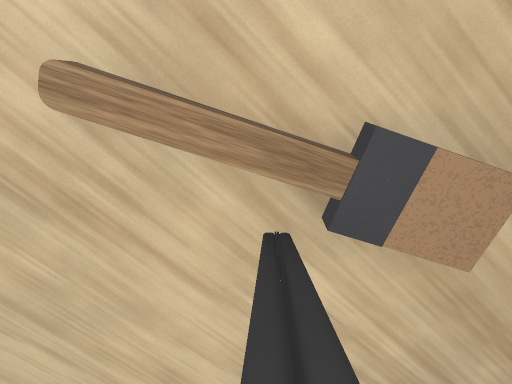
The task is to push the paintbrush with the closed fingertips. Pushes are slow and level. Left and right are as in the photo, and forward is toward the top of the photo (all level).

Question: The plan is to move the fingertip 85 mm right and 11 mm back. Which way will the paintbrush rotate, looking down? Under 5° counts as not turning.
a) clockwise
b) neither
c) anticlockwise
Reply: b

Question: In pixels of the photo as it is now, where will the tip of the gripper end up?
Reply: [455, 262]

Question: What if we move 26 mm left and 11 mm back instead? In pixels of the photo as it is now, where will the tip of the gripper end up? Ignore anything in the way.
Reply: [220, 262]

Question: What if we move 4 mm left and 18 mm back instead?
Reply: [267, 273]
